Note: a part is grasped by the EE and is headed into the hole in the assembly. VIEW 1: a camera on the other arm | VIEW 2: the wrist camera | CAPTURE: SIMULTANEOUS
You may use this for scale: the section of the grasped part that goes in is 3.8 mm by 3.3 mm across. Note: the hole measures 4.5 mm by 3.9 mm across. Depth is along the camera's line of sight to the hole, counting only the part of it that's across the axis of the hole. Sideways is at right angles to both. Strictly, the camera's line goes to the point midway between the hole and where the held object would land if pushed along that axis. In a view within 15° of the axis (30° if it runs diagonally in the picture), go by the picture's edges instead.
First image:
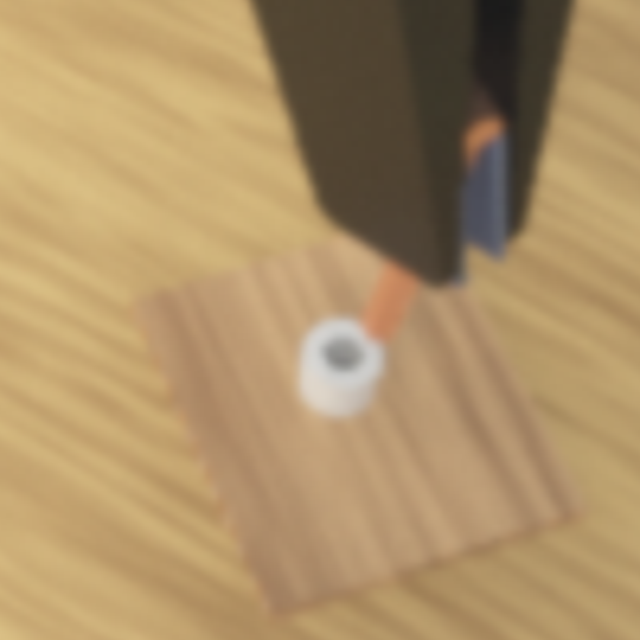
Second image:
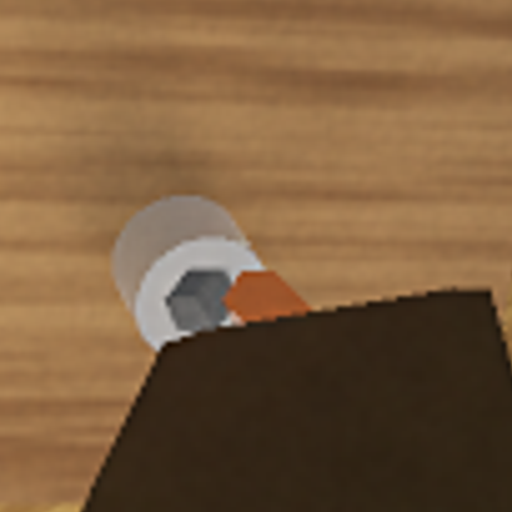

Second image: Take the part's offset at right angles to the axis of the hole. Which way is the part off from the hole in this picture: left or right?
right
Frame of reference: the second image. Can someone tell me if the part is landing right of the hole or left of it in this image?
It's landing right of it.
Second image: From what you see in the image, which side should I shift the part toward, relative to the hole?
The left
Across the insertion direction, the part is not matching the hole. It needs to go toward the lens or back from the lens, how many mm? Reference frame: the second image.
Back from the lens, 1.3 mm.
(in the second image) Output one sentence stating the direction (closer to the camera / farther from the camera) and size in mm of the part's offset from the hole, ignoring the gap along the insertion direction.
The part is 1.3 mm closer to the camera.
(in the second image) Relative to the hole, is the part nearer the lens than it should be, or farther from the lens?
Nearer
